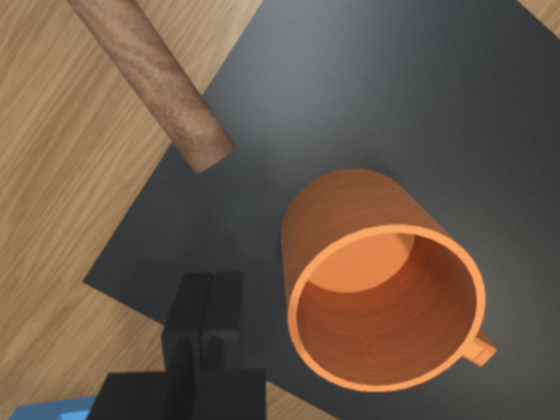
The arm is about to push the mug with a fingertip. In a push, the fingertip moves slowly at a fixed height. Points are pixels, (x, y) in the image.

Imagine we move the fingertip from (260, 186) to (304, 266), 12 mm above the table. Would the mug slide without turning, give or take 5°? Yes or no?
No
